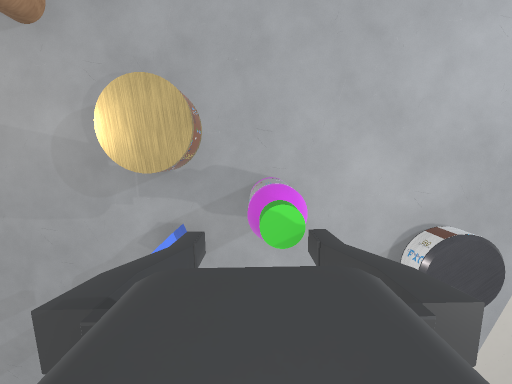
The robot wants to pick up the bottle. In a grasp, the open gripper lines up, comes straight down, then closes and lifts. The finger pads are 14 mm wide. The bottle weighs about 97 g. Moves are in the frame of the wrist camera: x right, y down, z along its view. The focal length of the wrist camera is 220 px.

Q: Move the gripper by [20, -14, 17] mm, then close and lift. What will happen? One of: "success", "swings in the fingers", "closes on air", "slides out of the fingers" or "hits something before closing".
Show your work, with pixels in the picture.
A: Open fingertips: [239, 216] and [331, 215]
Their height above the table: 84 mm
Way in: clear.
The fingers overlap it by 18 mm from their tips.
Width at the pads: 29 mm
Once gripped, the pads press on it about 15° from head-on.
Weight: about 97 g
Center of mass: [274, 207], 2 mm horizontally from the middle of where it's gripped
The pads can hold that.
Answer: success

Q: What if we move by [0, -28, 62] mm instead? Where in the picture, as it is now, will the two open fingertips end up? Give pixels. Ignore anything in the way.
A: [221, 195] and [291, 193]

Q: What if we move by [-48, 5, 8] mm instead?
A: [134, 247] and [231, 245]
